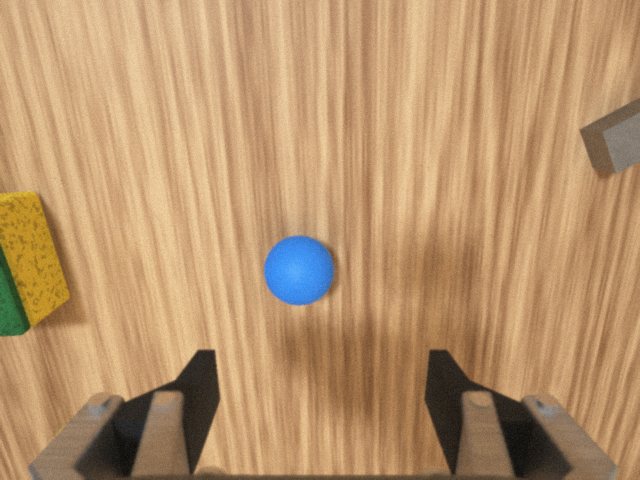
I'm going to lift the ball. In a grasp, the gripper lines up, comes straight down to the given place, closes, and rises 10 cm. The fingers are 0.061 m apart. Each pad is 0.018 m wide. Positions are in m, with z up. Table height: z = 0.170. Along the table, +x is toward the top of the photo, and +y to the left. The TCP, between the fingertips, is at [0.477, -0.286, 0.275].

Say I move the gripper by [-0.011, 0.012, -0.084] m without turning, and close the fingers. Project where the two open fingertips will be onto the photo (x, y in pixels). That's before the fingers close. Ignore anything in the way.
[236, 284] and [358, 283]

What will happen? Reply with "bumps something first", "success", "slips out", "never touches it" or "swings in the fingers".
success

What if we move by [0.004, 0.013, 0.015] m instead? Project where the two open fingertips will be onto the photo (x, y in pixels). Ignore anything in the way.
[148, 400] and [390, 400]

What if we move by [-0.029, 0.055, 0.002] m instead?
[47, 458] and [243, 458]

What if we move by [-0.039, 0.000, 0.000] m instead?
[228, 475] and [416, 475]

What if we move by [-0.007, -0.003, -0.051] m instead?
[256, 310] and [402, 310]
